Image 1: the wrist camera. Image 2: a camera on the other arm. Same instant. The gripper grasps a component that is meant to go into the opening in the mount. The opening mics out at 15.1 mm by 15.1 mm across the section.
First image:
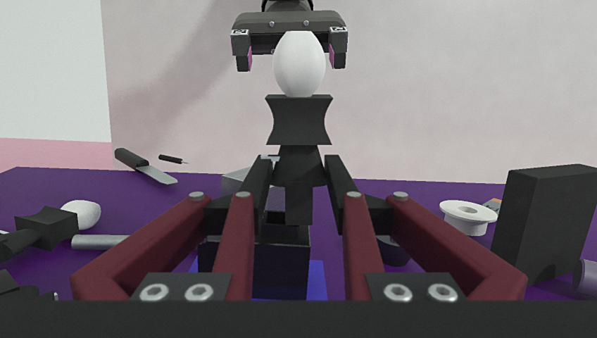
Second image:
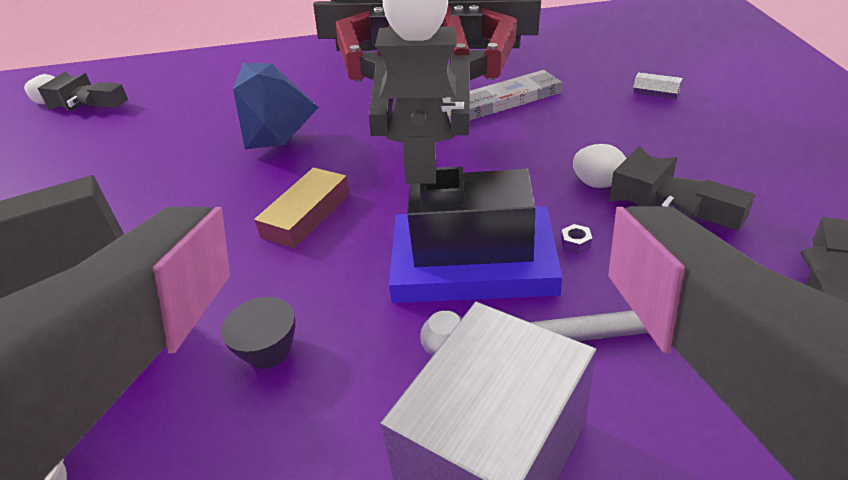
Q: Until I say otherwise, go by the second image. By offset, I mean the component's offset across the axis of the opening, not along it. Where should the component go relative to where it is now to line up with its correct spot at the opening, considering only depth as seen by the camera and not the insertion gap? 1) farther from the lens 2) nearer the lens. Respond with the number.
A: 2
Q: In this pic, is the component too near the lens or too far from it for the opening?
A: Too far
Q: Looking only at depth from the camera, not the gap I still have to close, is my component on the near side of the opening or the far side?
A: It's on the far side.
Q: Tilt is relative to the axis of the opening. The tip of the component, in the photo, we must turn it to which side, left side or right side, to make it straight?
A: right
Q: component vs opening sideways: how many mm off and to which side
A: 9 mm, left
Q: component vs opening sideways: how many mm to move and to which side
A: 9 mm, right
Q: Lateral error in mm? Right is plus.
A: -9 mm
